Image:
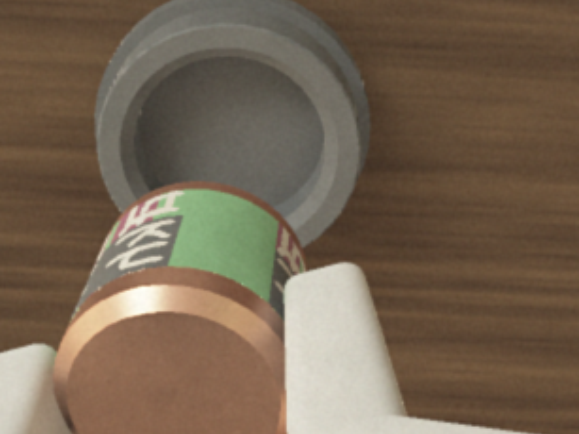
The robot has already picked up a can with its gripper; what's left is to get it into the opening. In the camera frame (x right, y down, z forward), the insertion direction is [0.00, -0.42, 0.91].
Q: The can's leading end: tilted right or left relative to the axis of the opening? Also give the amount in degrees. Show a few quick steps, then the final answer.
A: Leading end at (206, 266)
30 mm back along its center line: (173, 401)
If it were straight, that would be at (184, 400)
The difference has a component of 10.1 px left
At about 9.0 px/mm, that's 10.1 / 9.0 = 1.1 mm
Its tail end leans asin(1.1 / 30) = 2° that way, so its leading end points right
Answer: right, 2 degrees
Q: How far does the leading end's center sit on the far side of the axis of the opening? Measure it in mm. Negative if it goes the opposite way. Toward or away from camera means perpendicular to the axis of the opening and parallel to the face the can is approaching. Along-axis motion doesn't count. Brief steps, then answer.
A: Leading end at (206, 266), opening at (229, 152)
Gap along the axis ≈ 27.4 mm
Pushed straight in, it lands at (220, 183)
Its miss has a component of 31.4 px away from the camera
Scale that way ≈ 5.66 px/mm
Offset = 31.4 / 5.66 = 5.5 mm
Answer: 5.5
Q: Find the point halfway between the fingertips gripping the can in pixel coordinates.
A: (182, 355)
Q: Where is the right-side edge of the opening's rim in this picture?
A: (323, 168)
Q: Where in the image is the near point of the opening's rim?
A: (244, 61)
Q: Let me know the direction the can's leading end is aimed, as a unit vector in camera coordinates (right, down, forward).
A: [0.04, -0.42, 0.91]
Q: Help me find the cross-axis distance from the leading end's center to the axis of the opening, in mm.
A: 5.6 mm
